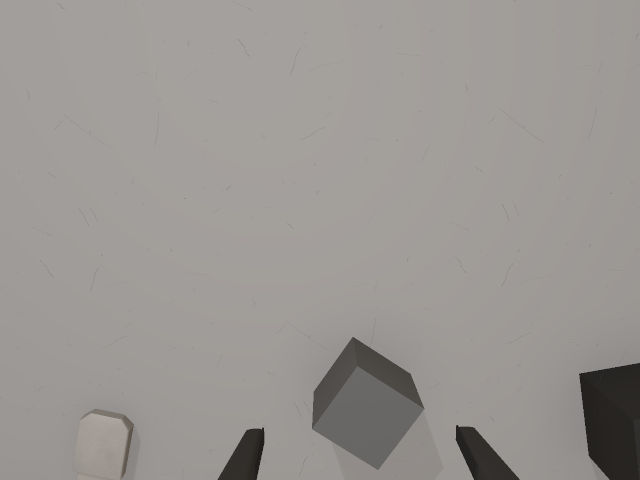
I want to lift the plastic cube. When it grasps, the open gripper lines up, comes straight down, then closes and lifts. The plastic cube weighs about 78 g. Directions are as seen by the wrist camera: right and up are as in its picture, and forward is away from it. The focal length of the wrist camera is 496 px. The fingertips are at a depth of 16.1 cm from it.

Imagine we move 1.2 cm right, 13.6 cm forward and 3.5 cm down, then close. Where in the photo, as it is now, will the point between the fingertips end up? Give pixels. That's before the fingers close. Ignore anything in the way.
(360, 402)

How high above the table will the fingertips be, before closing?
1.9 cm

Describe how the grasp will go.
It's held firmly, and lifts cleanly.

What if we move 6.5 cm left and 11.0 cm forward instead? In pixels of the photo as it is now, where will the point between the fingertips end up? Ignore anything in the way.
(224, 354)

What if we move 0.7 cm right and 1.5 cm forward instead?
(375, 416)

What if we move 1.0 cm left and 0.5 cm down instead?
(328, 448)

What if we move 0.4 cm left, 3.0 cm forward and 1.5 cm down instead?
(344, 441)
